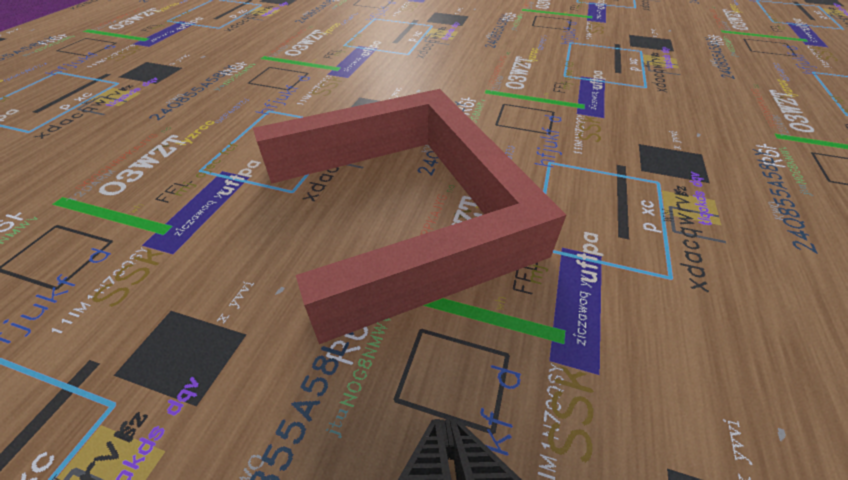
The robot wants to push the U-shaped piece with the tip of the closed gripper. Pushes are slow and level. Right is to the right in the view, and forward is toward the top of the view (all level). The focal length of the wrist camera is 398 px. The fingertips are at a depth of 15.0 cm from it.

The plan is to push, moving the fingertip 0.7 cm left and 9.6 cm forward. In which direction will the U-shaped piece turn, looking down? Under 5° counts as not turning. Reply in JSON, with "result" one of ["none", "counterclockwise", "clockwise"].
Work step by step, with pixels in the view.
The push goes from [444, 425] to [425, 239].
In the view, it goes mostly up.
The center of mass is at [418, 181]. Projected to the push's height, it's at [419, 191].
The push's line passes through the center of mass.
Pushing up, through the center of mass, slides it with almost no turn.
Answer: {"result": "none"}
